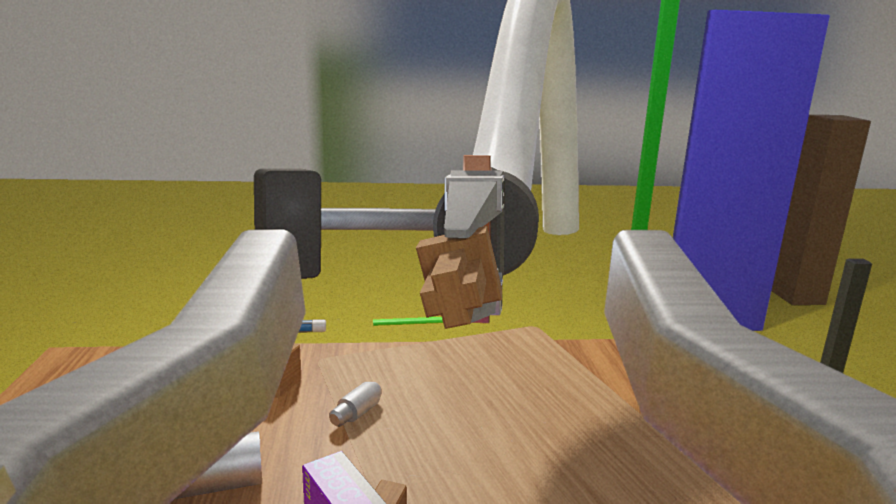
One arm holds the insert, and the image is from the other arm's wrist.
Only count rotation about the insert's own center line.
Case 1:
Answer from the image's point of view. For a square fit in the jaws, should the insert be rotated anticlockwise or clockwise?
clockwise
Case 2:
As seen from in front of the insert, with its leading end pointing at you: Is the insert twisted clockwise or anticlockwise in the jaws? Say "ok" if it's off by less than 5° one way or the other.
anticlockwise
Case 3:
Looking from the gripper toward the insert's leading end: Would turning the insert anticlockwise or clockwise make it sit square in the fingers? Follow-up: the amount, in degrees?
14° anticlockwise
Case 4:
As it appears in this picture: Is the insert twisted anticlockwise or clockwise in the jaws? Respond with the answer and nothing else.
anticlockwise
